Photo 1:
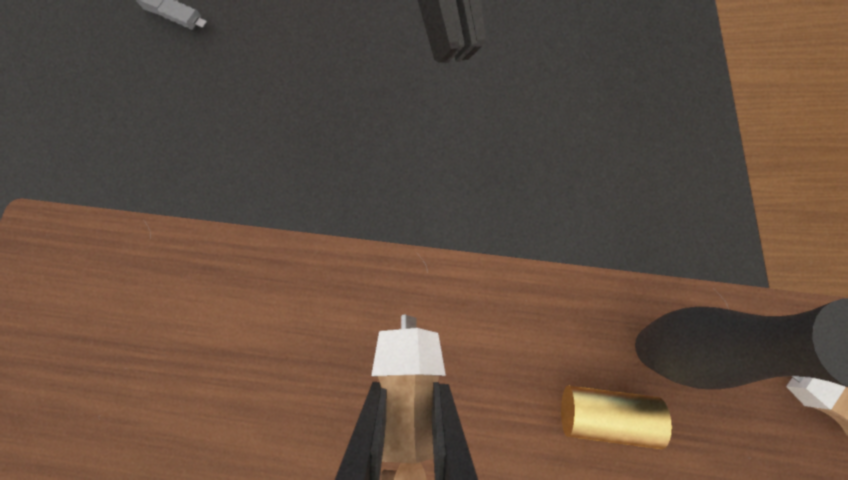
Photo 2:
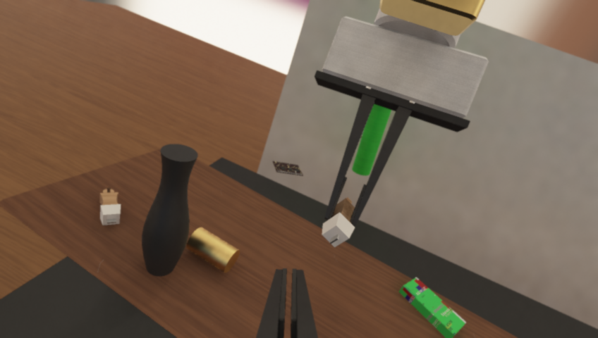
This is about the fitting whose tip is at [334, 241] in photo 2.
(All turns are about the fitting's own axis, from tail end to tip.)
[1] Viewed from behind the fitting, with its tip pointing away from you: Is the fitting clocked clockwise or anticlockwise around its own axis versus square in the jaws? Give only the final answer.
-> Anticlockwise

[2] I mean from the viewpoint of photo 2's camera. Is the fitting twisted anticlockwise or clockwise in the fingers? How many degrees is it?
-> Clockwise, 29 deg
